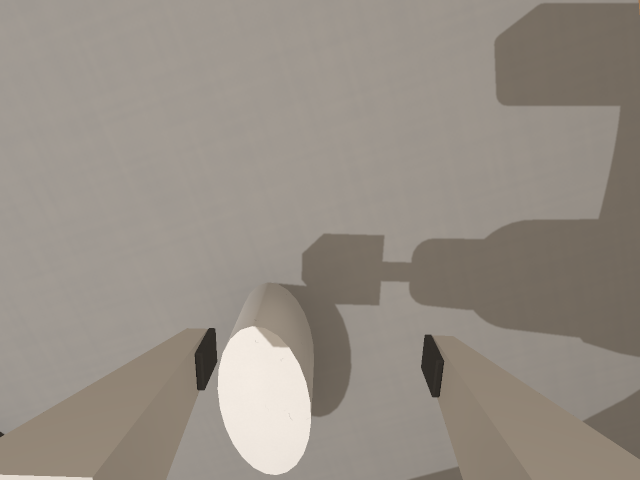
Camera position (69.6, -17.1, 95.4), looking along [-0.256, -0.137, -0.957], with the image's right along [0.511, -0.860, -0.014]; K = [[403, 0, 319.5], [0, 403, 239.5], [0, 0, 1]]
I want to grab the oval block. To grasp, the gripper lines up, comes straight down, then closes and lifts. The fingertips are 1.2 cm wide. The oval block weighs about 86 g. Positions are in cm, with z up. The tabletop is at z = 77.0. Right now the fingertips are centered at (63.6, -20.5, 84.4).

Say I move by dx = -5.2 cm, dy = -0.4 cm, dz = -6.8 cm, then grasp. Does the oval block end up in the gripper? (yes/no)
yes
